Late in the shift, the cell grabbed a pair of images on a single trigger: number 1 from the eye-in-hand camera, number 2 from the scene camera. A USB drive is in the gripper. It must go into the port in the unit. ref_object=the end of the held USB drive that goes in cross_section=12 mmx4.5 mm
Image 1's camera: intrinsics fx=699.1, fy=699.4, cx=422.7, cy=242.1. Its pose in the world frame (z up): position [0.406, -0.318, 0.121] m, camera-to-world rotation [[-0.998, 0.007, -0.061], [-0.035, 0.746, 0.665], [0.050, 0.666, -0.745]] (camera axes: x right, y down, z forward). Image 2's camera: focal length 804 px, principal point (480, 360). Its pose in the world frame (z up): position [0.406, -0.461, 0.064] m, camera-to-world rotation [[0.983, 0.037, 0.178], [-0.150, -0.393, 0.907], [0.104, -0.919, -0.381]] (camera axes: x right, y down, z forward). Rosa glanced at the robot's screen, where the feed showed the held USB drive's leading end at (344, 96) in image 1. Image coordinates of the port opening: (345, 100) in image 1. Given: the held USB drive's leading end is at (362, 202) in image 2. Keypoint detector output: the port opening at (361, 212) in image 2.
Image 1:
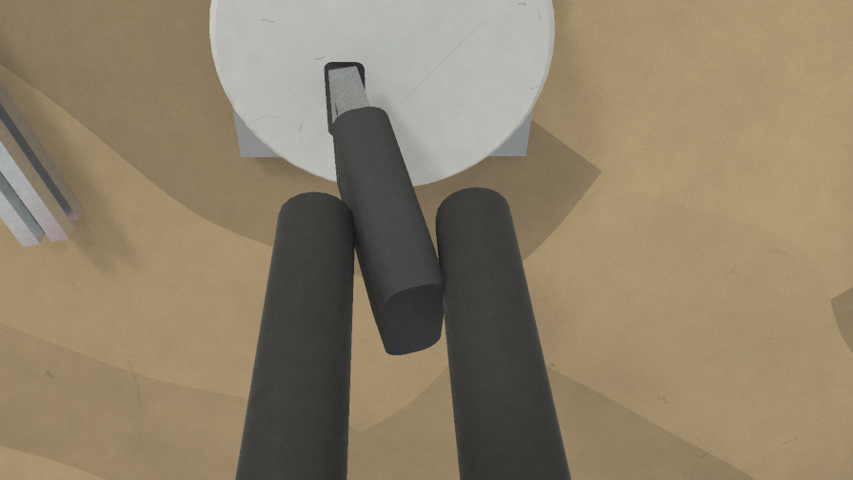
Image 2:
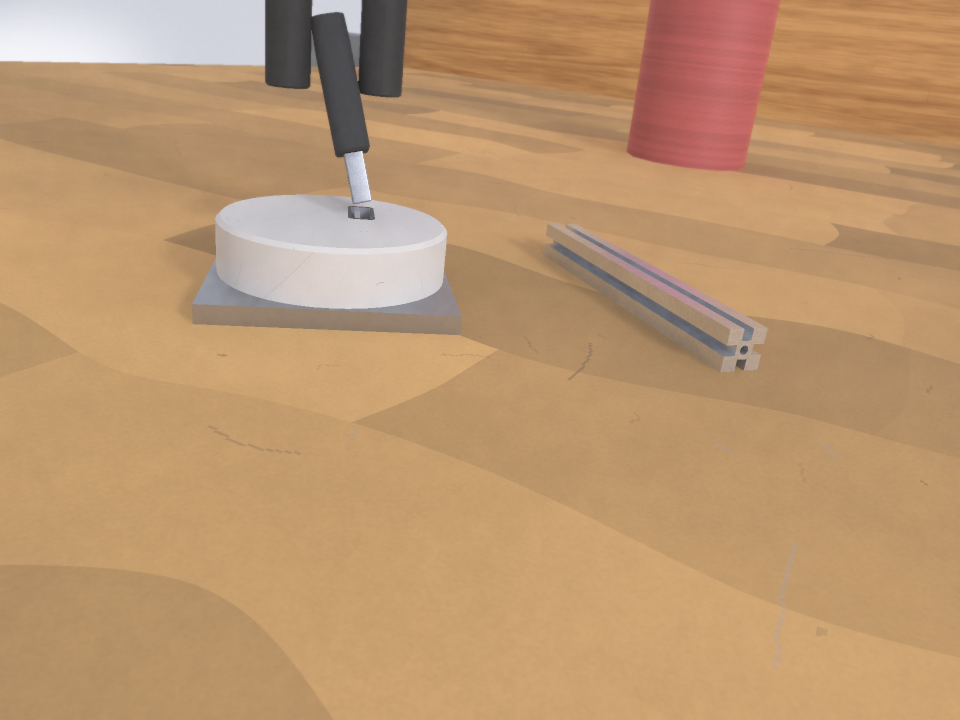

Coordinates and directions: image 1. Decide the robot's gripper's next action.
Swing the USB drive's rear end 14.7 degrees left and 11.8 degrees closer to the camera, pivoting on its leading end. Move the USB drive 2.6 mm farther from the camera. Then push it straight in.

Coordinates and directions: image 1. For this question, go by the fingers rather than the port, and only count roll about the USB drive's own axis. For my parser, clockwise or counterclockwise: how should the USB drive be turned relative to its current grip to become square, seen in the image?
counterclockwise

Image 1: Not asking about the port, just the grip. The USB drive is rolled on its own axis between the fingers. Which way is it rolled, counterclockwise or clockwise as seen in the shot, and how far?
Clockwise, 1.8°
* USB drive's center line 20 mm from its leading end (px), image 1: (373, 189)
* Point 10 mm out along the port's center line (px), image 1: (343, 133)
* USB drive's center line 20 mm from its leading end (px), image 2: (346, 119)
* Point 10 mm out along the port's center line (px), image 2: (363, 172)
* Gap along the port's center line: 3.2 mm
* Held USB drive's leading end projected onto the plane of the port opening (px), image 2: (361, 215)
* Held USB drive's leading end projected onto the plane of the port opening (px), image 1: (344, 86)
